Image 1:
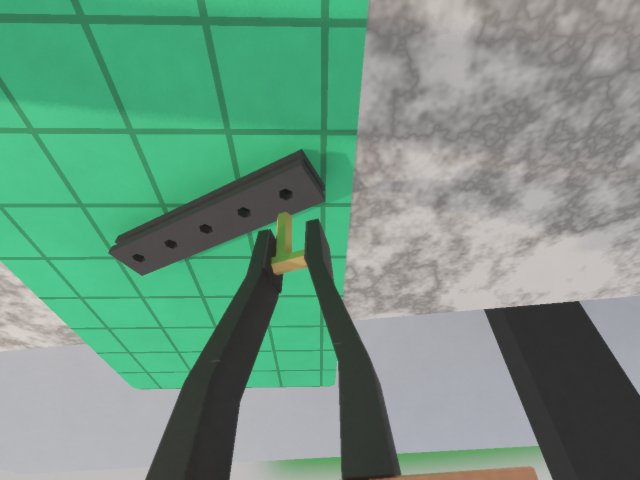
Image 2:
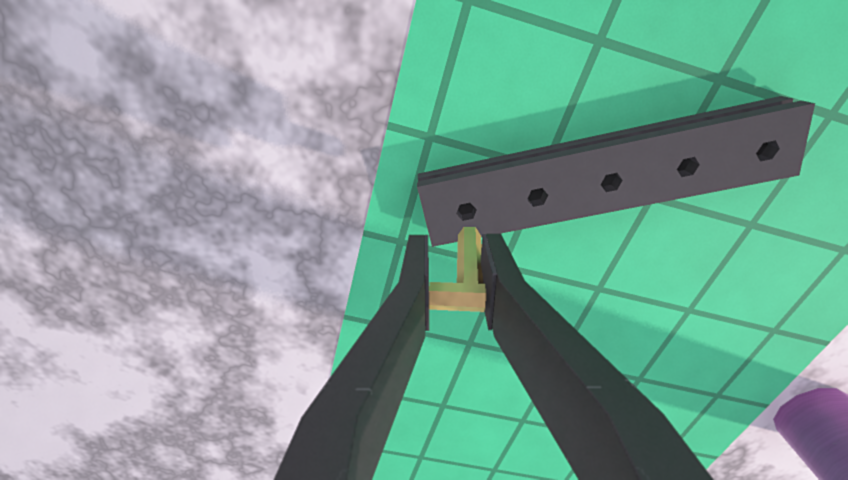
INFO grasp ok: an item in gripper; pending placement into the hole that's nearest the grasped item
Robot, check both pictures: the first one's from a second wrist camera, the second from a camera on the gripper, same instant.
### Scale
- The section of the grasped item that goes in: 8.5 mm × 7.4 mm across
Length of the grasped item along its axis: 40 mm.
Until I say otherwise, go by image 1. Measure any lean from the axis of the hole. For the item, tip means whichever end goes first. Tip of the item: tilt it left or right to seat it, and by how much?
Right by 2°
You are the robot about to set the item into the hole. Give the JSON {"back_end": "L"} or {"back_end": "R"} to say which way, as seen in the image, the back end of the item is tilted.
{"back_end": "R"}
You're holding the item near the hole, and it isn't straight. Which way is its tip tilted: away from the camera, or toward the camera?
away
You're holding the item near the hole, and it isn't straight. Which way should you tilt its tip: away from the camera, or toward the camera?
toward
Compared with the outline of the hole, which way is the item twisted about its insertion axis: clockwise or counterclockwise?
It's twisted clockwise.
